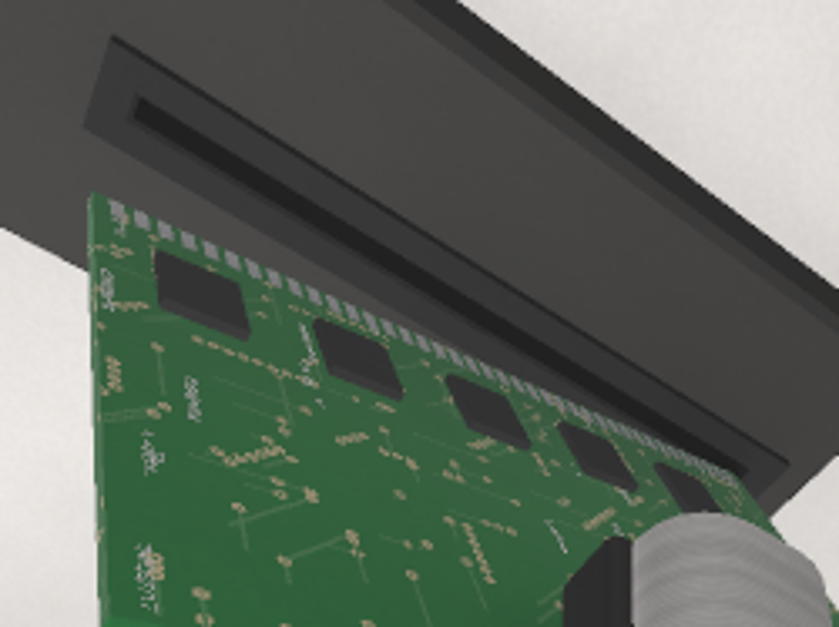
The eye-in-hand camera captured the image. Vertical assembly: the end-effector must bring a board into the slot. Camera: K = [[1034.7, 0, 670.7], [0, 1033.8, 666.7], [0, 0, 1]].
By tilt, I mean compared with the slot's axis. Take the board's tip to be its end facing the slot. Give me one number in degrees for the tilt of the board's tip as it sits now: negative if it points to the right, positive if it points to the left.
+19°
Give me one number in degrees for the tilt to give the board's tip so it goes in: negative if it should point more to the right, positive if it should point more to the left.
-19°
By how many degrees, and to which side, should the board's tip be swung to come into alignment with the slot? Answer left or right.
19 degrees, right
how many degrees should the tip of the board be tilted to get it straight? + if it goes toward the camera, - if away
+10°
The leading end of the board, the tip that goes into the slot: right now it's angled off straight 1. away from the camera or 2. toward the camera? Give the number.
1
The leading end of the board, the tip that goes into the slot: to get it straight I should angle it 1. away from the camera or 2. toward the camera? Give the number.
2
